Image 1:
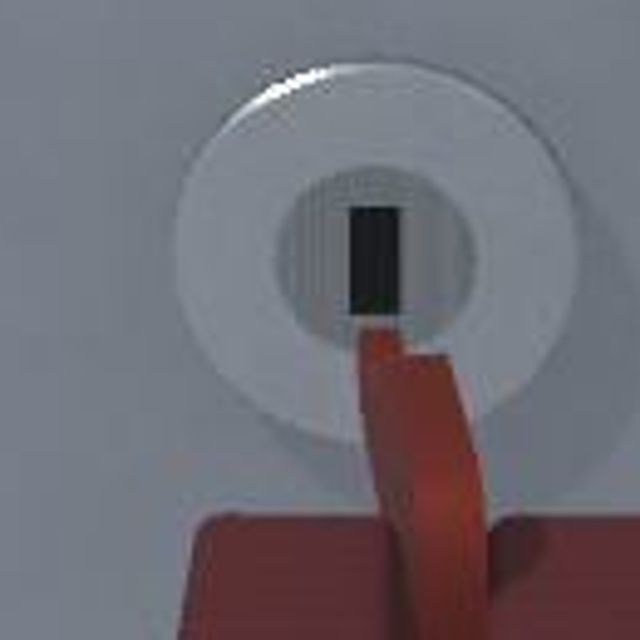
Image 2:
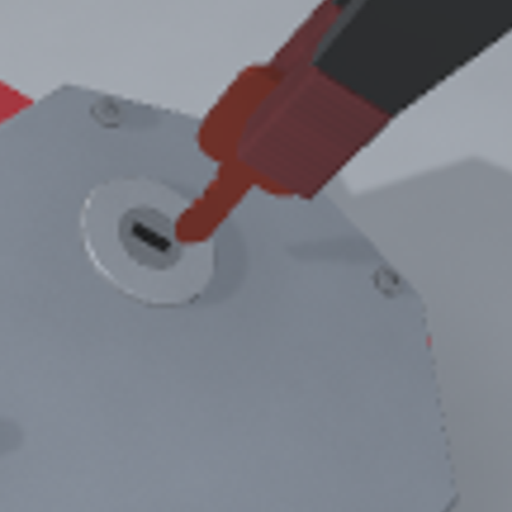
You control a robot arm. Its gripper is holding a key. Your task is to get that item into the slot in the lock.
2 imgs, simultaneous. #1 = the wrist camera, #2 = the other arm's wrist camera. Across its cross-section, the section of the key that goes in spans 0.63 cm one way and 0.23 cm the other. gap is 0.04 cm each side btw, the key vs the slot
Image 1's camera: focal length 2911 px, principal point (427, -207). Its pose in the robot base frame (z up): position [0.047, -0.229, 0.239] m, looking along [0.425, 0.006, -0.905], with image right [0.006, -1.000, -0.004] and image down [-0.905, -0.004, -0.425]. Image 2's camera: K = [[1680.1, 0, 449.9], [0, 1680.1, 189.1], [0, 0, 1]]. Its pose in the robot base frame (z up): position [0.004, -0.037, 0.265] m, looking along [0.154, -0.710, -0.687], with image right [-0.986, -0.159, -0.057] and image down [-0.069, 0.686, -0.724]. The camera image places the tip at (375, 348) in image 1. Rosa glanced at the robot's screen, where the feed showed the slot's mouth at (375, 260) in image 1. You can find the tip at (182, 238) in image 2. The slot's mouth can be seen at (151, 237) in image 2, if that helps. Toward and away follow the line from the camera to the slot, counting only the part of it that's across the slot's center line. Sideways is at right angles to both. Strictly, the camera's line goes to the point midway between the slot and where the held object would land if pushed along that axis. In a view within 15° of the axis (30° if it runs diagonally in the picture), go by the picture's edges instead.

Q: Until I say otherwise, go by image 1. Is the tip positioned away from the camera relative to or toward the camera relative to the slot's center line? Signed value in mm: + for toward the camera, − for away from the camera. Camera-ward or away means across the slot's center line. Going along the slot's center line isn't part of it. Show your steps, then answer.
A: Image 1: tip at (375, 348), slot at (375, 260)
Image 2: tip at (182, 238), slot at (151, 237)
Let g be the gap along the axis, d the offset away from image 1's camera, and s the offset to the right in image 1
s ≈ 0.3 mm
In image 1 it looks 5.2 mm out along the axis: 0.39 g + 0.92 d = 5.2
In image 2 it looks 3.4 mm out along the axis: 0.68 g + 0.15 d + 0.72 s = 3.4
Solving: g = 3.8 mm, d = 4.0 mm
Answer: -4.0
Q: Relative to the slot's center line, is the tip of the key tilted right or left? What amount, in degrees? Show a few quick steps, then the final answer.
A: Tip at (375, 348)
30 mm back along its center line: (432, 599)
If it were straight, that would be at (360, 603)
The difference has a component of 71.8 px right
At about 20.16 px/mm, that's 71.8 / 20.16 = 3.6 mm
Its tail end leans asin(3.6 / 30) = 7° that way, so its tip points left
Answer: left, 7 degrees
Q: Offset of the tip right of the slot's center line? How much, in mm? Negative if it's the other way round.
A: 0.3
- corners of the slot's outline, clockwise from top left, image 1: (349, 206), (400, 206), (400, 315), (350, 314)
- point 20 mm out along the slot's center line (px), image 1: (366, 406)
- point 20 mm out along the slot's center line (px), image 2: (208, 175)
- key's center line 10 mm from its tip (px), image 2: (212, 202)
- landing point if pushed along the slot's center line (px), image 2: (171, 249)
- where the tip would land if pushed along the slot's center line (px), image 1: (376, 322)
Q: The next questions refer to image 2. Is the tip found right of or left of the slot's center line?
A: right
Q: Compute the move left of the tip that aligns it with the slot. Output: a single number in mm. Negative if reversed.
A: 3.8
